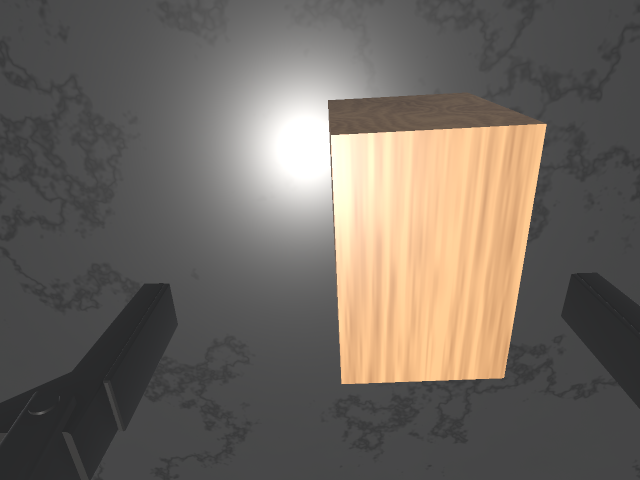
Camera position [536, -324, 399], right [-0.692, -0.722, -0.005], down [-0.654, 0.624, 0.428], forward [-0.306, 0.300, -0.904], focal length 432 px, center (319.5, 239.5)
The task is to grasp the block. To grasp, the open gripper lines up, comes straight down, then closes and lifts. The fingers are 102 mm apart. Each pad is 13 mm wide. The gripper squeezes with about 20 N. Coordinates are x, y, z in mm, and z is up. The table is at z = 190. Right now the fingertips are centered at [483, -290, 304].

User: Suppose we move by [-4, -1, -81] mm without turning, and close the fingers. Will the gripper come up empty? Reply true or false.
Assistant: true

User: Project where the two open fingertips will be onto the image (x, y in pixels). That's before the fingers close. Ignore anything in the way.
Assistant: [239, 203] and [475, 197]

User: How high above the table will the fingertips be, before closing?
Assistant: 33 mm
